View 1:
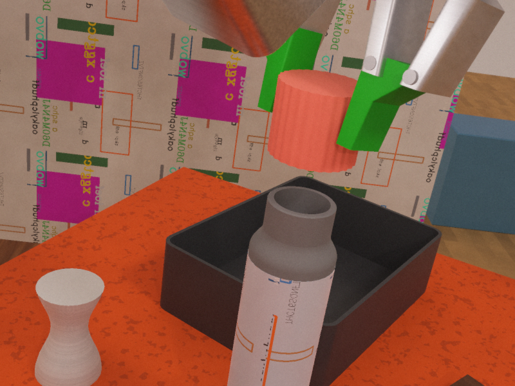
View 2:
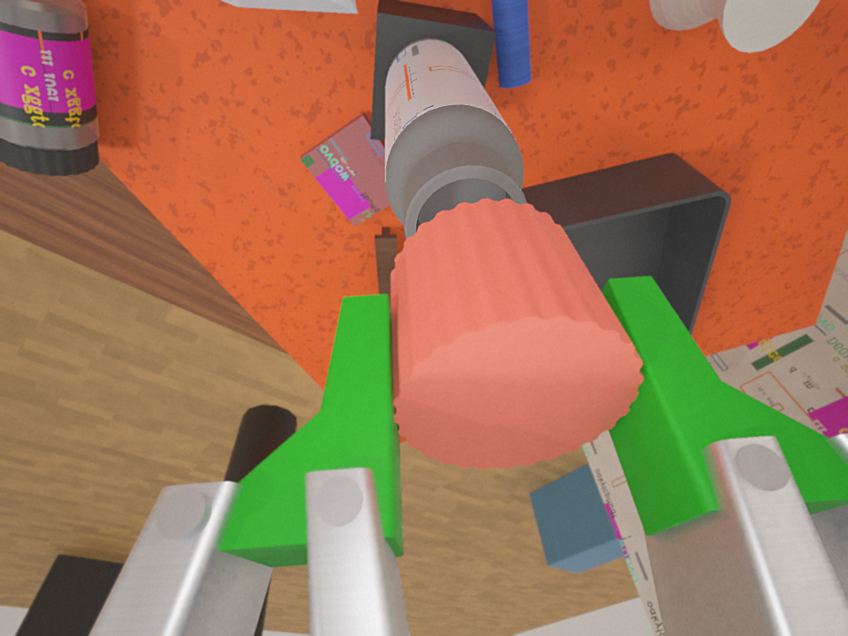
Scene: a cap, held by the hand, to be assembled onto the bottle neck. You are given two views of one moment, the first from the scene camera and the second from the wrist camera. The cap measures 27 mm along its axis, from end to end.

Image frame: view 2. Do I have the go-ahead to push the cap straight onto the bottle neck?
Yes. It's lined up and straight, so push it straight on.
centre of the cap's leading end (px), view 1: [311, 154]
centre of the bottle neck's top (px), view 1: [302, 200]
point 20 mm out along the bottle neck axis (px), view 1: [311, 150]
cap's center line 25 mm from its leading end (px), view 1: [323, 87]
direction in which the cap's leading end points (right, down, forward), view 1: [-0.14, 0.90, 0.42]
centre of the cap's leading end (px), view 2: [481, 282]
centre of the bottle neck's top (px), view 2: [466, 227]
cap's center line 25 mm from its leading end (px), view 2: [513, 397]
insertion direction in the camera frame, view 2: [-0.07, -0.67, 0.74]
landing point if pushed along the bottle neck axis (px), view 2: [466, 228]
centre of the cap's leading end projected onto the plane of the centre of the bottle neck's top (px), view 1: [302, 200]
